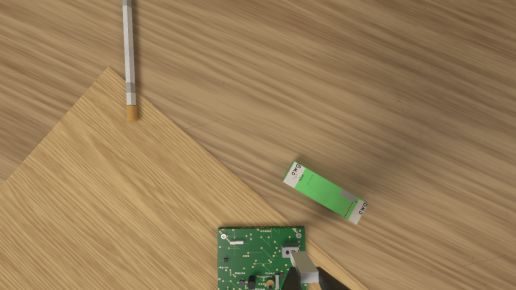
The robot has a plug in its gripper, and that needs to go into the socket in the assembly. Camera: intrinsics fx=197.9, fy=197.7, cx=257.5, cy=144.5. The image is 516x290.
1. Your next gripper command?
Tilt the plug's rear end 5° left, pivoting on its tip. Shift the plug 0.4 cm left and 0.3 cm away from the camera. Then guide it straight in.
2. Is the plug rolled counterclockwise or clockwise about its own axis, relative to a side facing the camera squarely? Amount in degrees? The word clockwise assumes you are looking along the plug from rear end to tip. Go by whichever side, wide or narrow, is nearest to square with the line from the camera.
Clockwise, 27°
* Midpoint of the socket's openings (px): (290, 252)
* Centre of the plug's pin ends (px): (295, 251)
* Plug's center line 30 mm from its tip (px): (307, 274)
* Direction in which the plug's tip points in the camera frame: [-0.06, 0.07, 1.00]
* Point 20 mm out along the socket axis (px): (294, 266)
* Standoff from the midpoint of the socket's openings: 0.6 cm
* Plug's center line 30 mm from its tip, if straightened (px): (303, 274)
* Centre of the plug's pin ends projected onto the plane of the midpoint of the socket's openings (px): (294, 247)
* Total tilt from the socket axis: 5°
